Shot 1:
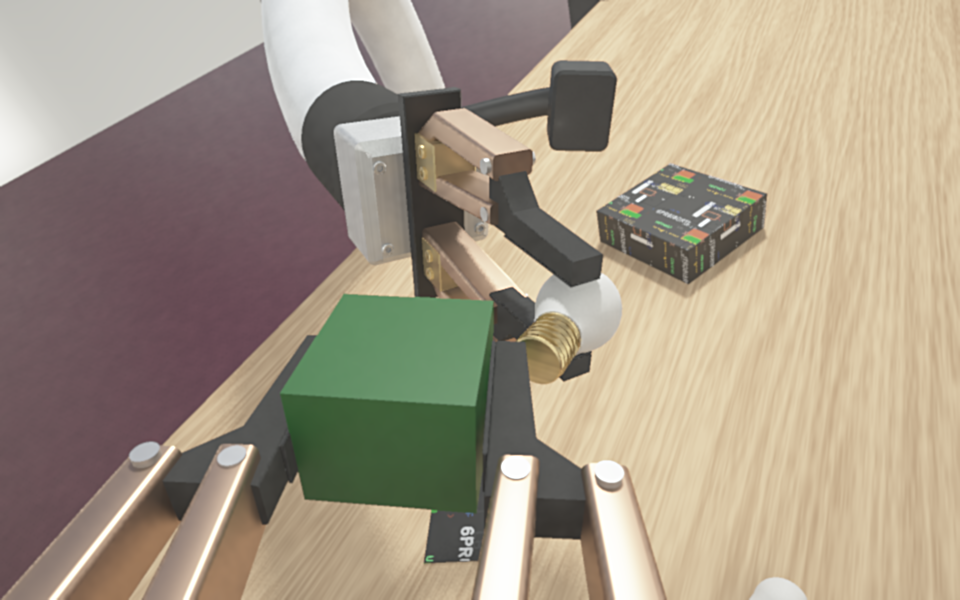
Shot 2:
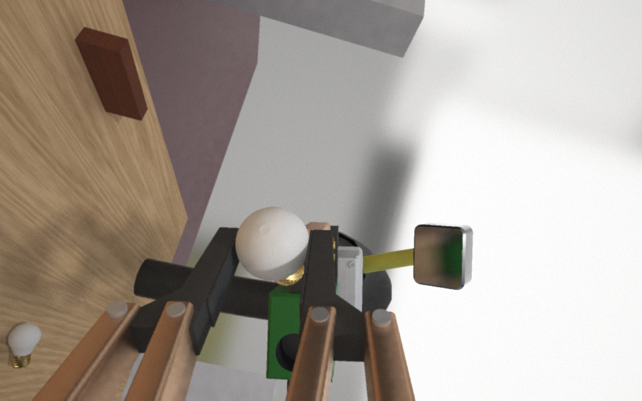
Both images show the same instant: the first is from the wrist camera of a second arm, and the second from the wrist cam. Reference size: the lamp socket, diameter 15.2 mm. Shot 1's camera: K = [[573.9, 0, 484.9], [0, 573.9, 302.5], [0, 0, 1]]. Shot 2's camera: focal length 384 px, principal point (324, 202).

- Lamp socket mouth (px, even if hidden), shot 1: (398, 349)
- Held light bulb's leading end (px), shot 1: (535, 361)
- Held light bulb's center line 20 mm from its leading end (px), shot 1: (565, 324)
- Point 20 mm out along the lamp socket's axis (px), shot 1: (415, 307)
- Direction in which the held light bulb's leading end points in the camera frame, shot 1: [-0.48, 0.42, -0.77]
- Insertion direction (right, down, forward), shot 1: [-0.10, 0.50, -0.86]
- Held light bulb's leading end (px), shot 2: (287, 269)
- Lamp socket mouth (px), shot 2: (294, 352)
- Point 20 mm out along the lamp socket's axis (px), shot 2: (285, 370)
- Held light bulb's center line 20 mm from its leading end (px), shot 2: (278, 252)
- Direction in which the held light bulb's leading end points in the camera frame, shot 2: [0.08, 0.45, 0.89]
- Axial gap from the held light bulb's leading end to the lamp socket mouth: 2.6 mm
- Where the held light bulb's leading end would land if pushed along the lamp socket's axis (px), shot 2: (288, 268)
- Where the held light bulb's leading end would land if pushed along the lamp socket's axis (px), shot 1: (535, 367)
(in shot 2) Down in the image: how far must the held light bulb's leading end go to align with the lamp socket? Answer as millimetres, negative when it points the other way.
+33.3
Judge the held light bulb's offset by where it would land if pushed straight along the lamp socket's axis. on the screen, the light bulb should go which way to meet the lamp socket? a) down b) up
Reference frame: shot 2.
a
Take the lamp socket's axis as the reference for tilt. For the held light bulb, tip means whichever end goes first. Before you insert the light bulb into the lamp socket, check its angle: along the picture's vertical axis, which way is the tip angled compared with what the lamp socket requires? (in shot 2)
Down
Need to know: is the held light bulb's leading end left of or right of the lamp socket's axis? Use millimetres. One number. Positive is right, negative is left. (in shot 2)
-2.4
